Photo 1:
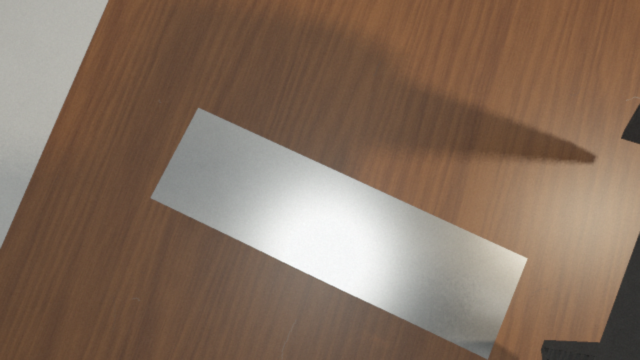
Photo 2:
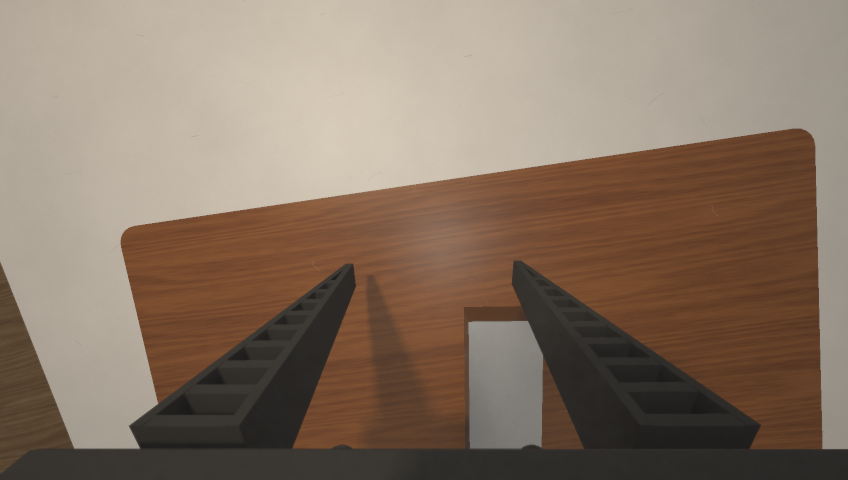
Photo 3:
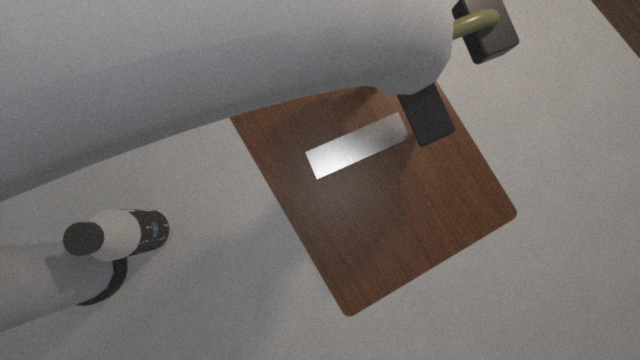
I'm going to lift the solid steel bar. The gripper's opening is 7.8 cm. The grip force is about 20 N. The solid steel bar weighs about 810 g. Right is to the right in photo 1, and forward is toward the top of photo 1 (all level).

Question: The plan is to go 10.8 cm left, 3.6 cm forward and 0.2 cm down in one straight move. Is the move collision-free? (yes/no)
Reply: no
